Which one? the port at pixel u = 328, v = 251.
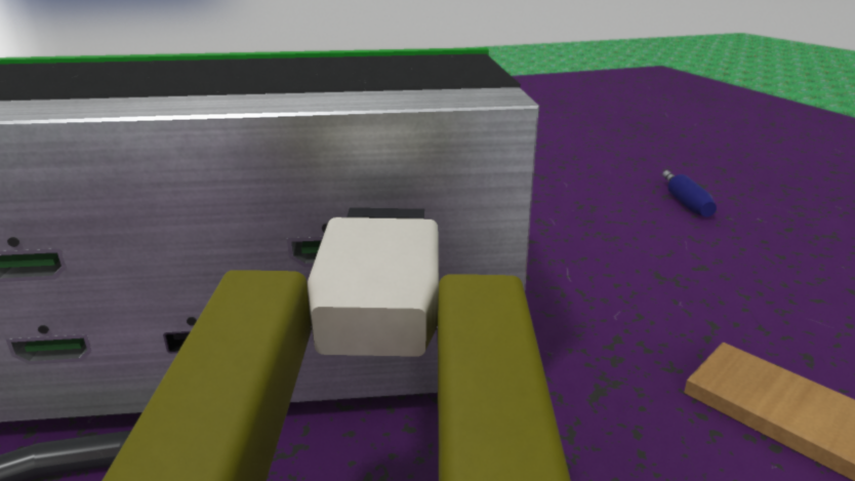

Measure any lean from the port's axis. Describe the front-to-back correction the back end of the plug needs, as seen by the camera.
Leaning toward the camera
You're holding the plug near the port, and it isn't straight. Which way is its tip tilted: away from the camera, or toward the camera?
toward
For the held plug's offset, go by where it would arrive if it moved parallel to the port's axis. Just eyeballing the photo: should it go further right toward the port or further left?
It should go further left.
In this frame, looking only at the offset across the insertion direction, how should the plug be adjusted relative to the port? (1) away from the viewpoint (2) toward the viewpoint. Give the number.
1
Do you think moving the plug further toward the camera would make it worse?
Yes
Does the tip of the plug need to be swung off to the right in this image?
No.
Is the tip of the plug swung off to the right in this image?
Yes.
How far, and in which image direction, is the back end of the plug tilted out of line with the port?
5.4° to the left
